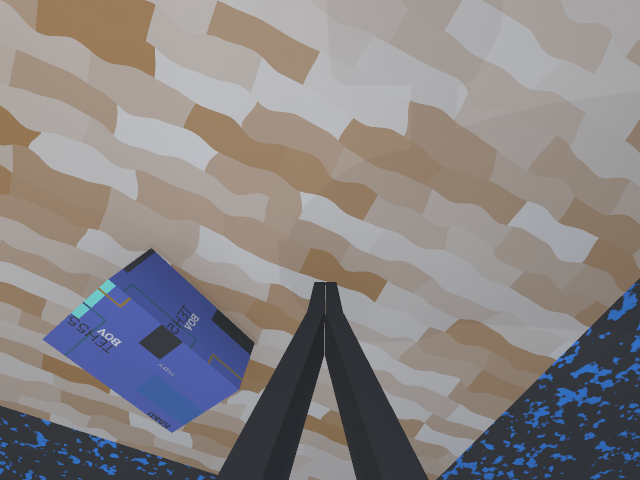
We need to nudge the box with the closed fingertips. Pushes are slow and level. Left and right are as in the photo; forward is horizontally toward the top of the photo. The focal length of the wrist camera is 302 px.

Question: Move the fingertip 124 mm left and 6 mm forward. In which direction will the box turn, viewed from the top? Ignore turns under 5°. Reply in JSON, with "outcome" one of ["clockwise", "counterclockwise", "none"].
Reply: {"outcome": "counterclockwise"}

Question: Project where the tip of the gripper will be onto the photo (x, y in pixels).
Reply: [76, 289]

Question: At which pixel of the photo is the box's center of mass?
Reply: [161, 341]
